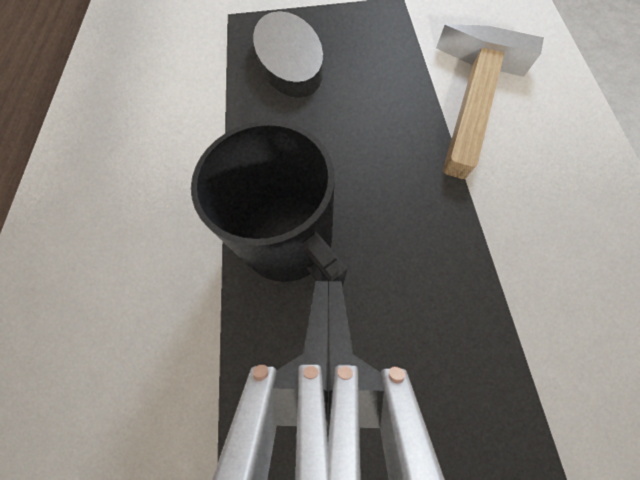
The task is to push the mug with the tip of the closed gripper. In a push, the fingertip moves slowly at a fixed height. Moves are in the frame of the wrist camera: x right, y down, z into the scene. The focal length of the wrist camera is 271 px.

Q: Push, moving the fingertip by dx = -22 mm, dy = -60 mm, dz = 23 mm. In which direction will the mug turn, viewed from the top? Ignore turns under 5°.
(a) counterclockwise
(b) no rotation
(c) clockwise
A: a

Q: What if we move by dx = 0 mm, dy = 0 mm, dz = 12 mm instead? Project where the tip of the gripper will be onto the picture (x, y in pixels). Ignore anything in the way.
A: [327, 290]

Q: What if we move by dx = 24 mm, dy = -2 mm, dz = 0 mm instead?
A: [374, 290]

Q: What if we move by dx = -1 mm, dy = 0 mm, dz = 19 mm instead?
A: [326, 288]
